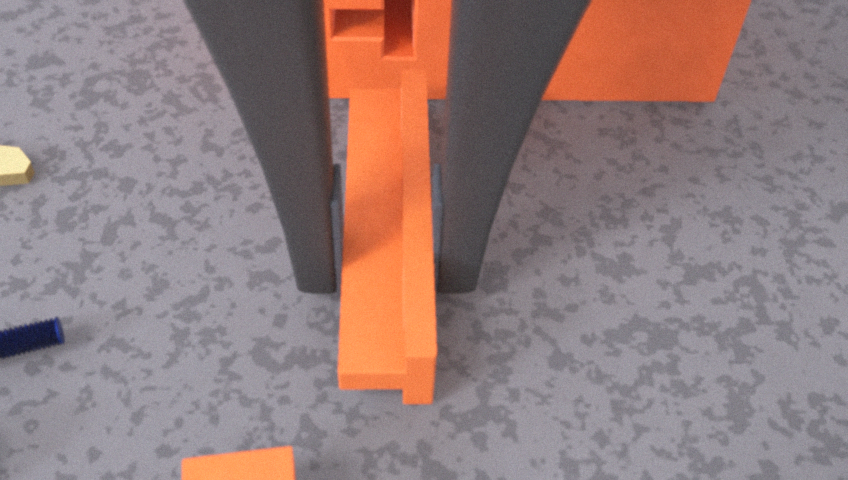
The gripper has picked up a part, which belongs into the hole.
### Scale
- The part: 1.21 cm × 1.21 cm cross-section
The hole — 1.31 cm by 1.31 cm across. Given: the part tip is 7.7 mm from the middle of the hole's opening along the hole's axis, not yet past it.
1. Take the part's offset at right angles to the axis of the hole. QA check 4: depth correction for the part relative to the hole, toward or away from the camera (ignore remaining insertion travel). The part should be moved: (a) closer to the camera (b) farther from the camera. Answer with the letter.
a
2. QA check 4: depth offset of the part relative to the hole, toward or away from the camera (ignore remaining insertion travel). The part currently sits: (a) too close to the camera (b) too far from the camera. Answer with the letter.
b
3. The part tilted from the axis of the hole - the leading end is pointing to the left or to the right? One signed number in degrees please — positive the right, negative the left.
0.0
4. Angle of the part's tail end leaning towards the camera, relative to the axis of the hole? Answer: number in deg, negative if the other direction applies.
-0.7
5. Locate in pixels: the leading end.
(387, 98)
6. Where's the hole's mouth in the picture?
(373, 25)
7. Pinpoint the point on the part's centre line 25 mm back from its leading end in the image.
(387, 213)
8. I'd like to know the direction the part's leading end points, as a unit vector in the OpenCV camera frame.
[-0.02, -0.77, 0.64]
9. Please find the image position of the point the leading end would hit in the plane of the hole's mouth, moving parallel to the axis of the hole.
(387, 67)
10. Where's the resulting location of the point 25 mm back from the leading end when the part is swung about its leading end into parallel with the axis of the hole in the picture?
(387, 212)
